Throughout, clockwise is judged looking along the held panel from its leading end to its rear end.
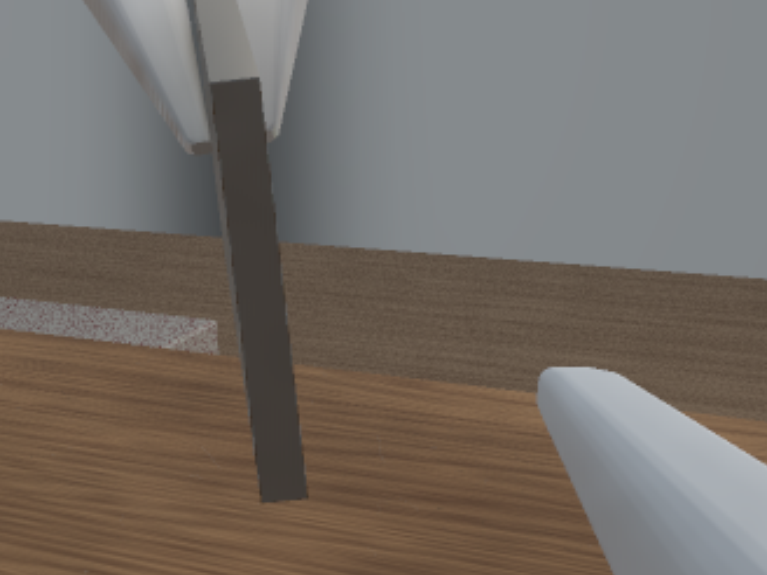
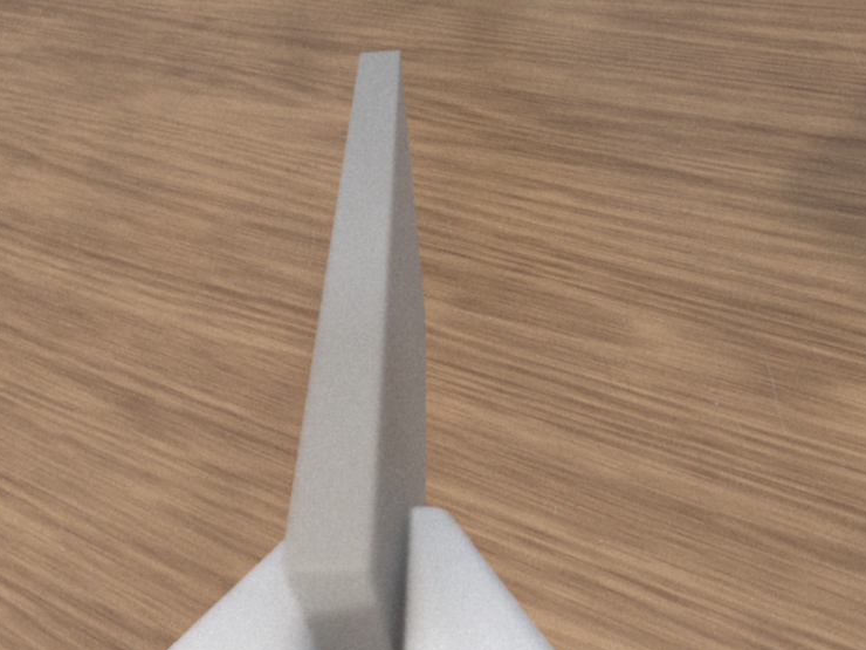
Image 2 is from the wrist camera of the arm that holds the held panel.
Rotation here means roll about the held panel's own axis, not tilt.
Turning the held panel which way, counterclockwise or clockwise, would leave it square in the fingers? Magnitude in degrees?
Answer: 4.1° counterclockwise
